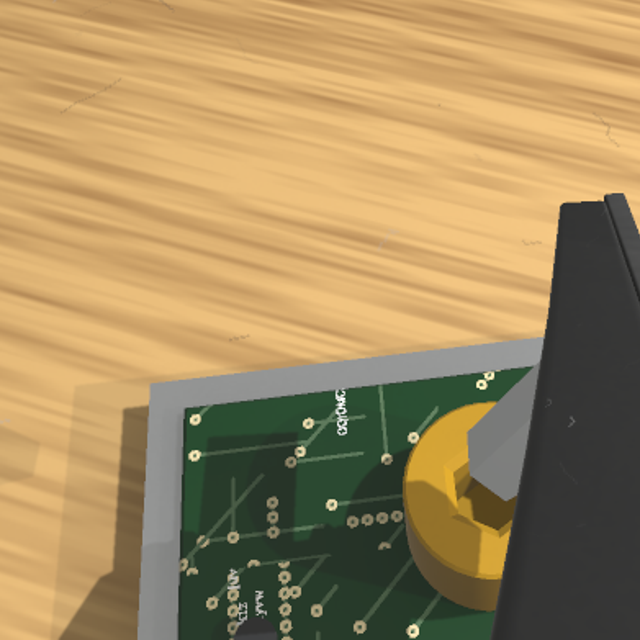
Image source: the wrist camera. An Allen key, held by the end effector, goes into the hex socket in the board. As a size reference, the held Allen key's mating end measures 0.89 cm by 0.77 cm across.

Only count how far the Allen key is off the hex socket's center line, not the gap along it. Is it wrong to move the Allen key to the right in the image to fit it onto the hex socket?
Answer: Yes
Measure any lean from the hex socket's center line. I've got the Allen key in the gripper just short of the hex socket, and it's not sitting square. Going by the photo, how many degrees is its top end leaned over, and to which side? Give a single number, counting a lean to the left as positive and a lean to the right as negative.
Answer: -25°
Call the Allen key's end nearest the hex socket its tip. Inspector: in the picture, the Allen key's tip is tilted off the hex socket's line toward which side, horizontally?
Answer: Left
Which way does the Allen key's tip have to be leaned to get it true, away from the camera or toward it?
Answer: Away
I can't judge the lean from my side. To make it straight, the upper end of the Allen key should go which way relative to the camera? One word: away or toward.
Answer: toward
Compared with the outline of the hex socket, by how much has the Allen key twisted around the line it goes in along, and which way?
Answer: Clockwise, 4°.
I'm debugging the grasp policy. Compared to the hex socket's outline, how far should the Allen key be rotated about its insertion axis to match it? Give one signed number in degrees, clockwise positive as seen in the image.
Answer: -4°
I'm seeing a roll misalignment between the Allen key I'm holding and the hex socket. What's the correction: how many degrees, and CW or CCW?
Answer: 4° CCW
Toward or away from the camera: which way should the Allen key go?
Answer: Away from the camera
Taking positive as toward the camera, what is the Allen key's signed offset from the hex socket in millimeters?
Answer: +4.0 mm
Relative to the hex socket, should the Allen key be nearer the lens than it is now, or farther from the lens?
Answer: Farther
